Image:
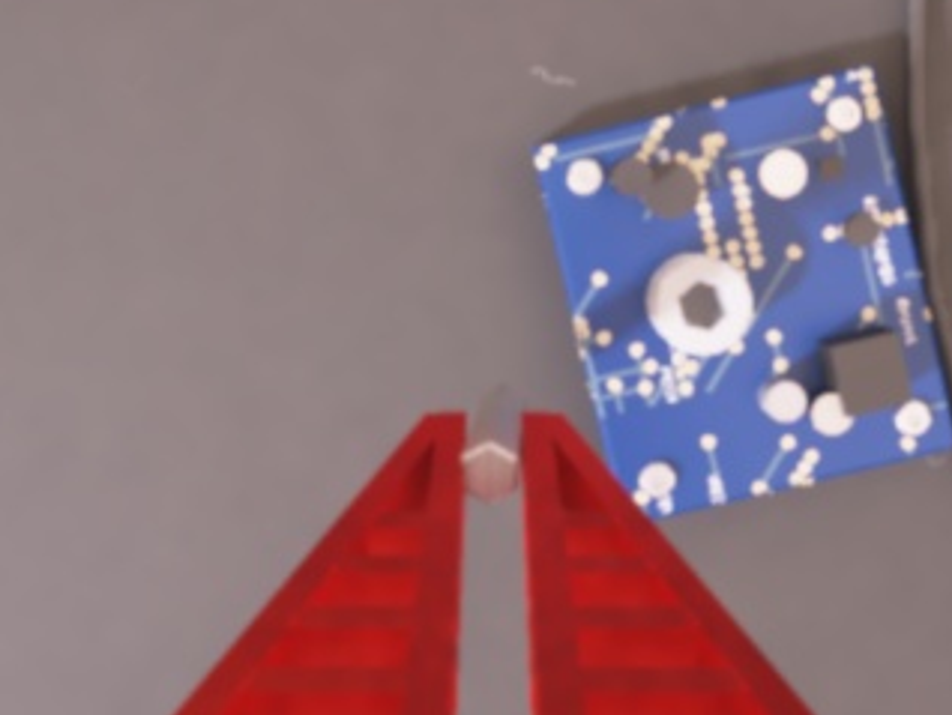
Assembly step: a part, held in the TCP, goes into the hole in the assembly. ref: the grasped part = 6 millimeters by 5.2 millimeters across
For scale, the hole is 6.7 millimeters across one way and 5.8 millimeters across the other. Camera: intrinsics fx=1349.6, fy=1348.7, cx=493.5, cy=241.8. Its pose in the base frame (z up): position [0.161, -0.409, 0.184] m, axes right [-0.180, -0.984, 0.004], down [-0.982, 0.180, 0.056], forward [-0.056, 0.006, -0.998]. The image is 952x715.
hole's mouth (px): (703, 306)
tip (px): (504, 405)
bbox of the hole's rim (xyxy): [678, 281, 728, 331]
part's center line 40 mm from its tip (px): (489, 471)
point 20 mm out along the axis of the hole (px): (732, 325)
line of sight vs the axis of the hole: 11°
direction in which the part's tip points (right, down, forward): [0.04, -0.03, 1.00]
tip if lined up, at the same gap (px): (705, 307)
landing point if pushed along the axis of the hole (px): (504, 404)

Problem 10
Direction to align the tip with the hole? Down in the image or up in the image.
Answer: up

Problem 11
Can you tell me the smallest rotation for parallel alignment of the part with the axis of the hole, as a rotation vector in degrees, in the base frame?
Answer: [2, -2, 0]

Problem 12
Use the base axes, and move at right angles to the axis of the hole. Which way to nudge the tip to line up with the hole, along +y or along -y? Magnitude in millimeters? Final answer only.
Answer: -y, 27 mm

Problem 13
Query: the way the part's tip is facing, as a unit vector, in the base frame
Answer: [-0.03, -0.04, -1.00]

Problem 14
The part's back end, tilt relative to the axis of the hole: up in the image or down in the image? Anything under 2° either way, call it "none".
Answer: none

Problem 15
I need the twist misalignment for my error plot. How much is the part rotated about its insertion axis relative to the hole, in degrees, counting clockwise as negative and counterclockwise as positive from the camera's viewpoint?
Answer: -14°
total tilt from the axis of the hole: 3°
